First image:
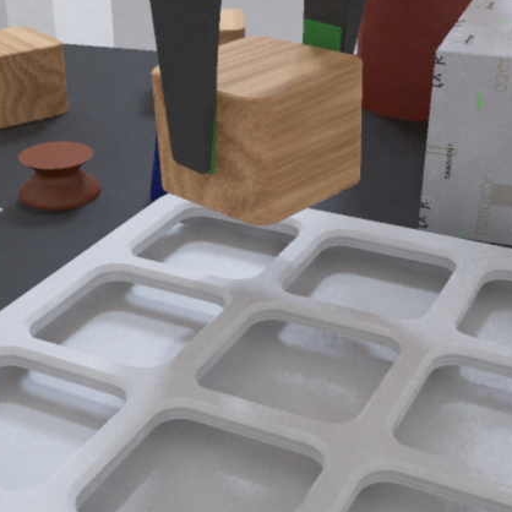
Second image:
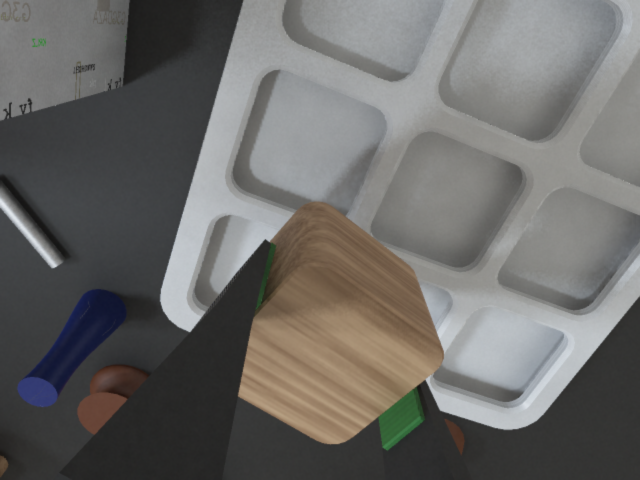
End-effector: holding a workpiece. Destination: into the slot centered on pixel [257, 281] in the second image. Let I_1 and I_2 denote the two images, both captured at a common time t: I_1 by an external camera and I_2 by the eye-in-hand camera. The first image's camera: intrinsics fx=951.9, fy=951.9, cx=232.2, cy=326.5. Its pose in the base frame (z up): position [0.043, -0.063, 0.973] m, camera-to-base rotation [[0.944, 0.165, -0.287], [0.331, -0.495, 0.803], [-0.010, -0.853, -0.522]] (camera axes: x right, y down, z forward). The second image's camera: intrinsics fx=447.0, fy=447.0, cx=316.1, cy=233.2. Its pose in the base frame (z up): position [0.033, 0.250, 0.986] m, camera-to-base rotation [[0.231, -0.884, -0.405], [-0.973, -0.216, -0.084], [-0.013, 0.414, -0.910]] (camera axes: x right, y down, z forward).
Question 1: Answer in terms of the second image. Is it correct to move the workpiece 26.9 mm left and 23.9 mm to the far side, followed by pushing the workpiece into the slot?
Not yet. Tilt the workpiece's back end 2 degrees to the near side, pivoting on its leading end. Twist it 18 degrees counterclockwise, as seen from its back end. Then make that move, and push it straight in.
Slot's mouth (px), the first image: [216, 236]
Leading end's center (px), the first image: [261, 183]
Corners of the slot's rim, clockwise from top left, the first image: [122, 250], [190, 199], [306, 223], [247, 280]
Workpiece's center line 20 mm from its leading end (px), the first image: [258, 127]
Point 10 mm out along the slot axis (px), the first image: [216, 213]
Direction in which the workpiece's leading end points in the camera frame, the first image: [0.05, 0.85, 0.53]
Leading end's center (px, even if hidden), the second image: [323, 285]
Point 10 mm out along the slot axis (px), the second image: [254, 292]
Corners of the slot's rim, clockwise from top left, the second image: [217, 210], [333, 252], [292, 342], [186, 308]
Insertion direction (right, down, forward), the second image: [0.01, -0.41, 0.91]
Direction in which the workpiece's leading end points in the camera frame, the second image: [0.00, -0.45, 0.89]
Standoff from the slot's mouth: 35.9 mm
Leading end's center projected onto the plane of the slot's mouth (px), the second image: [323, 243]
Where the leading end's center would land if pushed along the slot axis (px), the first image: [260, 274]
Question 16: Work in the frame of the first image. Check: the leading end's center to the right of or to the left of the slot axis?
Right
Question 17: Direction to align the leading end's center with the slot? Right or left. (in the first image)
Left
